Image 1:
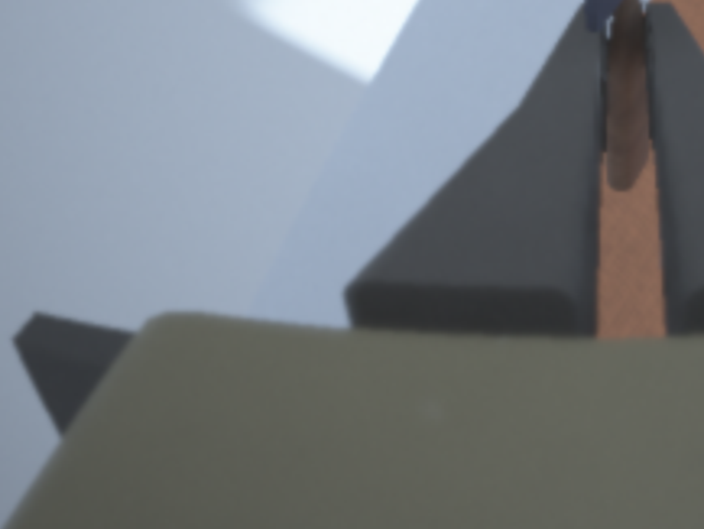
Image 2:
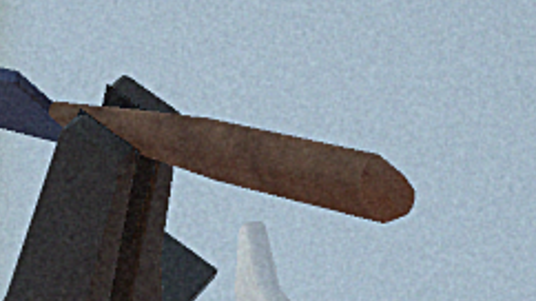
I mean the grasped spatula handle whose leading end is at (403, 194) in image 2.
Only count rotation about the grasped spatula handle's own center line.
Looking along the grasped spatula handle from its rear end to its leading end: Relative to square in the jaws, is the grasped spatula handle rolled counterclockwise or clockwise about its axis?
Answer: Clockwise

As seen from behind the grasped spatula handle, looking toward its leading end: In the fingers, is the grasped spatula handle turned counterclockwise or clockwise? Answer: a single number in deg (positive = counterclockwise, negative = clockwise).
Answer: -27

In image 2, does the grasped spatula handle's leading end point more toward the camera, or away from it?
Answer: Toward

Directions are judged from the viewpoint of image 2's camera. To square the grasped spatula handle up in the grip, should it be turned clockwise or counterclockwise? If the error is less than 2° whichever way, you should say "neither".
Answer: Clockwise
